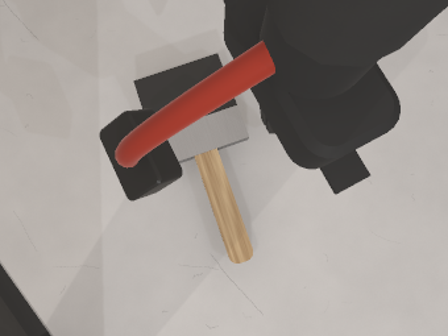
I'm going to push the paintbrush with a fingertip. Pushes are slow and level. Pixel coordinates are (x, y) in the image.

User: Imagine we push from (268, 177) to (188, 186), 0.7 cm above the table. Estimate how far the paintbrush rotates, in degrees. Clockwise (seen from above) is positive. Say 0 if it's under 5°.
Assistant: 26

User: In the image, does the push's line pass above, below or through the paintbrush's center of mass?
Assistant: Below it
